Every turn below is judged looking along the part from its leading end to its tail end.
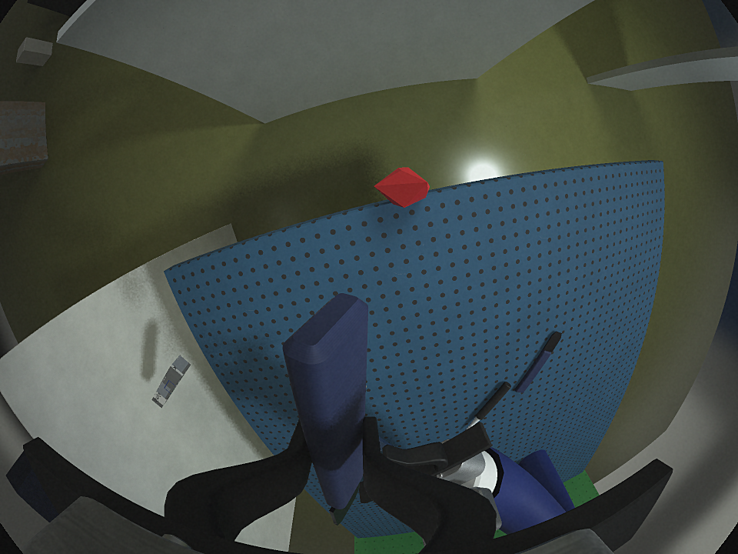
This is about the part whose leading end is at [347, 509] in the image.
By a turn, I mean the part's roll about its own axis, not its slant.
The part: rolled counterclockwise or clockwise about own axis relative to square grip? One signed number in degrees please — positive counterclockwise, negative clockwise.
25

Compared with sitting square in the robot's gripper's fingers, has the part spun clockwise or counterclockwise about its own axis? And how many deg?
Counterclockwise, 25°

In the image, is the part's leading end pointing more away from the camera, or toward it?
Away
